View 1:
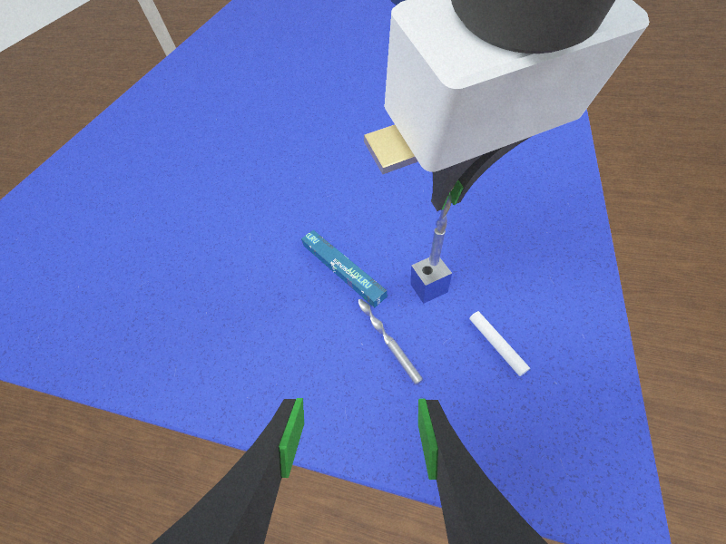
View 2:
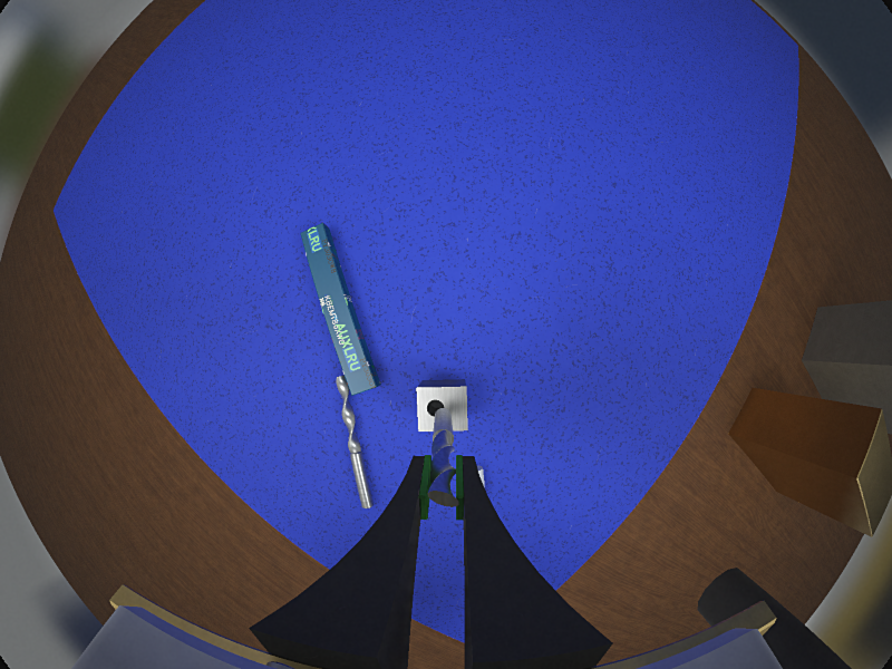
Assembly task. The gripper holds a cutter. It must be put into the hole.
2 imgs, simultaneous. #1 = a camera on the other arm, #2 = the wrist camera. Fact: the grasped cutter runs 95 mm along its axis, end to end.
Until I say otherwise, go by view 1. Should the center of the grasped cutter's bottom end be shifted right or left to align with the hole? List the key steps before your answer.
Leading end at (433,262), hole at (427,270)
Gap along the axis ≈ 11.1 mm
Pushed straight in, it lands at (432,269)
Its miss has a component of 5.2 px right
Scale that way ≈ 1.12 px/mm
Offset = 5.2 / 1.12 = 4.6 mm
So: left

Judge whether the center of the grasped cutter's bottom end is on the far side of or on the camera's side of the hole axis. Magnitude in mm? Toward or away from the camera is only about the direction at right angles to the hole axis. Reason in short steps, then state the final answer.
View 1: leading end at (433,262), hole at (427,270)
View 2: leading end at (443,415), hole at (435,408)
Let g be the gap along the axis, d the offset away from view 1's camera, and s the offset to the right in view 1
s ≈ 4.7 mm
In view 1 it looks 7.4 mm out along the axis: 0.58 g + 0.82 d - 0.01 s = 7.4
In view 2 it looks 2.7 mm out along the axis: 0.21 g - 0.92 d + 0.33 s = 2.7
Solving: g = 11.0 mm, d = 1.3 mm
So: 1.3 mm to the far side
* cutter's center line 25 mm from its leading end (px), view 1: (437,244)
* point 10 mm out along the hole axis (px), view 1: (428,263)
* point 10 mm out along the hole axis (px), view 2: (434,412)
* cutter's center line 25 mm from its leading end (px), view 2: (443,428)
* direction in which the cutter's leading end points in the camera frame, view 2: [-0.01, 0.00, 1.00]
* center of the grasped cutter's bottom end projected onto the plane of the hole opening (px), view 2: (443,411)
